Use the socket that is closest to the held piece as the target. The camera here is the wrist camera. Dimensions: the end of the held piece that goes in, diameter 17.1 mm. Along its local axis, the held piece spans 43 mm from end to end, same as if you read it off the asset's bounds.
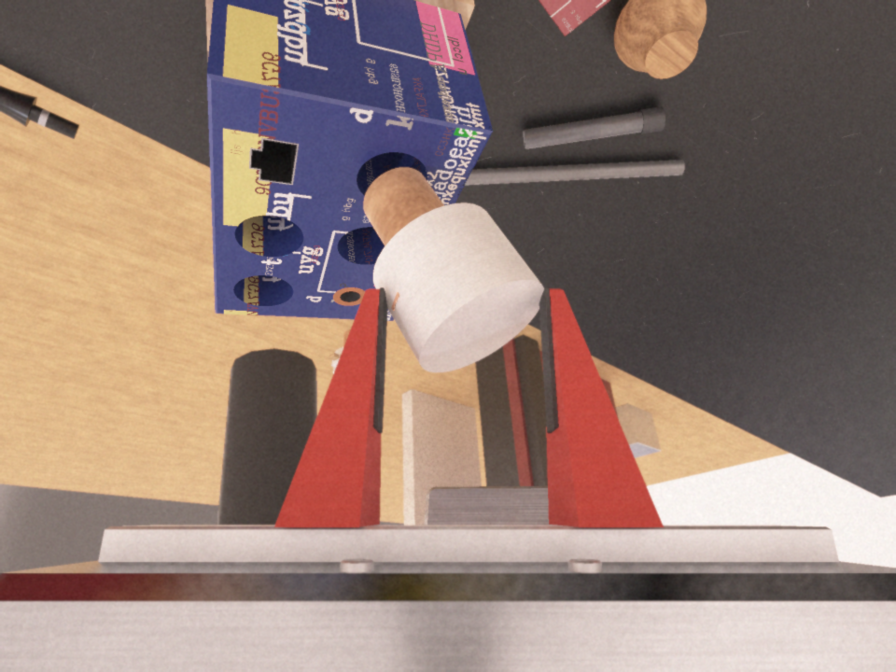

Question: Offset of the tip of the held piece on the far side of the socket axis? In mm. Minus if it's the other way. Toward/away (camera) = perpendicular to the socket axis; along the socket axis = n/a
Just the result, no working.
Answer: 2

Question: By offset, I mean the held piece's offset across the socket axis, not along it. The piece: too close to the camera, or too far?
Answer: Too far

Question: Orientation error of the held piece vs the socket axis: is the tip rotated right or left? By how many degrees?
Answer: Left, 20°

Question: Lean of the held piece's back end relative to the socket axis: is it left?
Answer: No

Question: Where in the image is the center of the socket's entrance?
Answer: (392, 179)

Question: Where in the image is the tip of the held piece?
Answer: (393, 194)

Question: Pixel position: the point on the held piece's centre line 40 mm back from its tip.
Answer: (475, 317)

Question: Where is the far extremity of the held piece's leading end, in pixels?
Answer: (397, 216)

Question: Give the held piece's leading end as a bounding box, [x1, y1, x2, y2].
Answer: [363, 167, 422, 219]

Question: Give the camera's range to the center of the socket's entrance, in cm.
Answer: 13.5 cm

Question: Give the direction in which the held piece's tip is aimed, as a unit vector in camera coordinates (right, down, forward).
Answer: [-0.48, -0.78, 0.41]

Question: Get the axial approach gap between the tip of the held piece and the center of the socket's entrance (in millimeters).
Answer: 3 mm

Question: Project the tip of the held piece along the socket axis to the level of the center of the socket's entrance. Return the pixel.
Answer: (392, 185)
